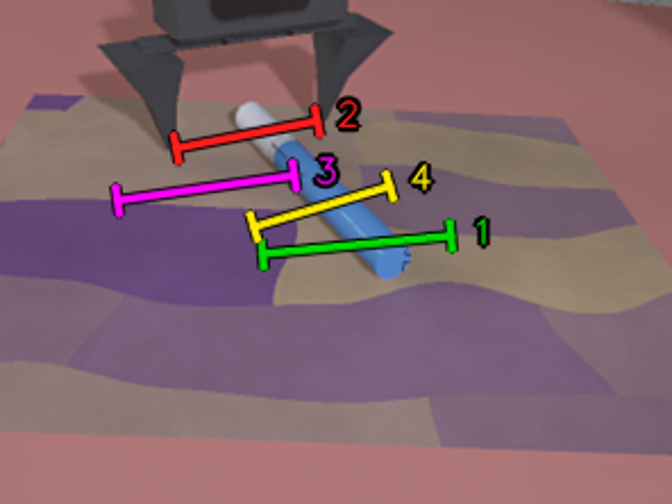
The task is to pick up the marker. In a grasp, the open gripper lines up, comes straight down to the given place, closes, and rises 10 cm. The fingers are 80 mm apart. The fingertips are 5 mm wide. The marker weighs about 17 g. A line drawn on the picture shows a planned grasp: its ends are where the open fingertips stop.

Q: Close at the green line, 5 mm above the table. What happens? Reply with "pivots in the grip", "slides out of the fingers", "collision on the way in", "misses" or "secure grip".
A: secure grip
